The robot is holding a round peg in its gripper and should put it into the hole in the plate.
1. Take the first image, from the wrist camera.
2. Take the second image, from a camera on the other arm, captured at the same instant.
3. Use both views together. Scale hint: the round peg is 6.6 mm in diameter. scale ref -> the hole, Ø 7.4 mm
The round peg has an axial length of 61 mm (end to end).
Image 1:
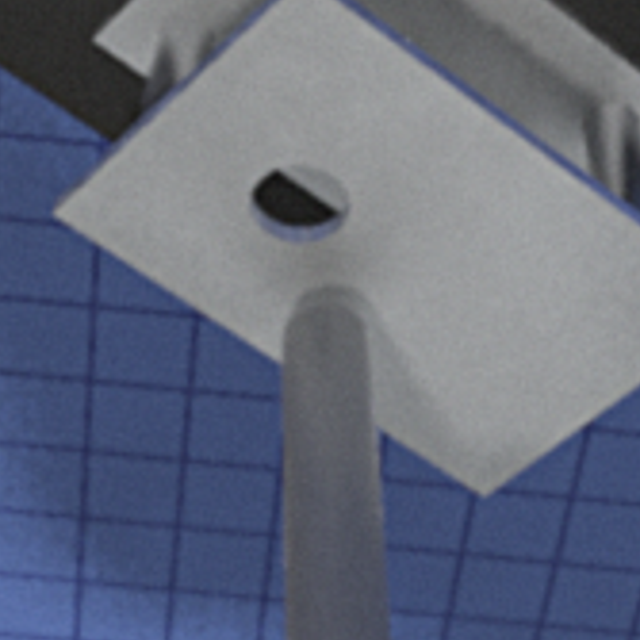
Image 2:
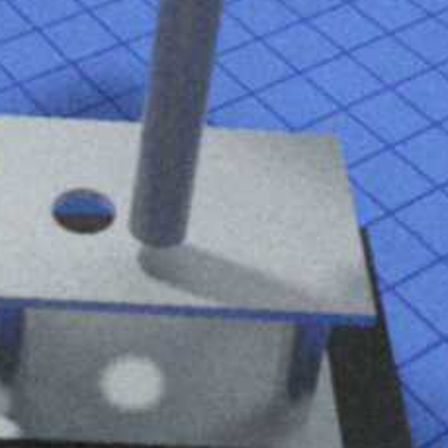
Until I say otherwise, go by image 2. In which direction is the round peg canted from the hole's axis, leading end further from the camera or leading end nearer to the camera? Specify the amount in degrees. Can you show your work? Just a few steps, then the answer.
If it were straight, the round peg would be seen about 46° from end-on
It's seen about 50° from end-on
Its tail end leans 50 - 46 = 4° further from the camera, so its leading end points nearer to the camera
Answer: Nearer, 4°
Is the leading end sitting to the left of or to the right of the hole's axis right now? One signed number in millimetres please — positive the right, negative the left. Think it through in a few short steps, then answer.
Leading end at (157, 227), hole at (83, 211)
Gap along the axis ≈ 3.8 mm
Pushed straight in, it lands at (154, 253)
Its miss has a component of 75.0 px to the right
Scale that way ≈ 8.98 px/mm
Offset = 75.0 / 8.98 = 8.4 mm
Answer: 8.4
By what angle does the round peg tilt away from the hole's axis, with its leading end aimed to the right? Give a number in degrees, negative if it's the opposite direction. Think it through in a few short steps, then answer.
Leading end at (157, 227)
20 mm back along its center line: (180, 76)
If it were straight, that would be at (176, 83)
The difference has a component of 2.8 px to the right
At about 9.79 px/mm, that's 2.8 / 9.79 = 0.3 mm
Its tail end leans asin(0.3 / 20) = 1° that way, so its leading end points to the left
Answer: -1
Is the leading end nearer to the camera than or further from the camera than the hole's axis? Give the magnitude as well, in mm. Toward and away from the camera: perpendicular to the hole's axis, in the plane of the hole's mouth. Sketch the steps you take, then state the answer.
Image 2: leading end at (157, 227), hole at (83, 211)
Image 1: leading end at (325, 338), hole at (299, 204)
Let g be the gap along the axis, d the offset away from image 2's camera, and s the offset to the right in image 2
s ≈ 8.3 mm
In image 2 it looks -1.0 mm out along the axis: 0.72 g + 0.69 d - 0.02 s = -1.0
In image 1 it looks 9.7 mm out along the axis: 0.65 g - 0.55 d + 0.52 s = 9.7
Solving: g = 3.9 mm, d = -5.2 mm
Answer: Nearer, 5.2 mm
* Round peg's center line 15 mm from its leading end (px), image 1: (332, 493)
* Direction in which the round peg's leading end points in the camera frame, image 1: [-0.02, -0.48, 0.88]
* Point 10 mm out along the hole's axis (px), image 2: (90, 143)
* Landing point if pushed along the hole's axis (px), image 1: (326, 302)
